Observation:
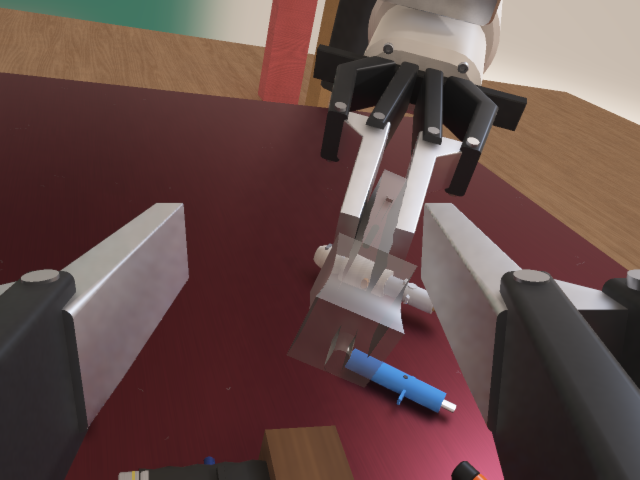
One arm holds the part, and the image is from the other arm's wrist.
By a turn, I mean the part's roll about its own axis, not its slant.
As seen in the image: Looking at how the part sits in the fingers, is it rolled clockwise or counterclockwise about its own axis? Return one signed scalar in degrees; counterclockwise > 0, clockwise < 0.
-10
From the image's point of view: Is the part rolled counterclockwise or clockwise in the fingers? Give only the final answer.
clockwise
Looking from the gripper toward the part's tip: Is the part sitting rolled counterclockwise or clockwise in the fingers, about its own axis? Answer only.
counterclockwise
